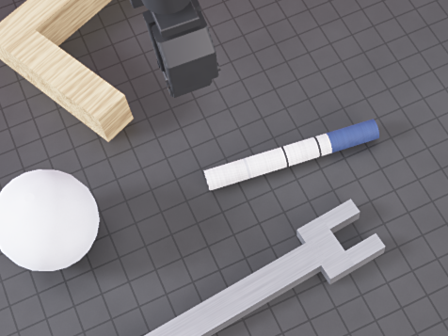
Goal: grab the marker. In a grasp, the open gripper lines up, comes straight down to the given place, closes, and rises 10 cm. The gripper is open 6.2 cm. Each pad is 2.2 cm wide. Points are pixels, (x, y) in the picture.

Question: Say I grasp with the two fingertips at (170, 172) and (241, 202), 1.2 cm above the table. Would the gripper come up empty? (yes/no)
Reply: yes
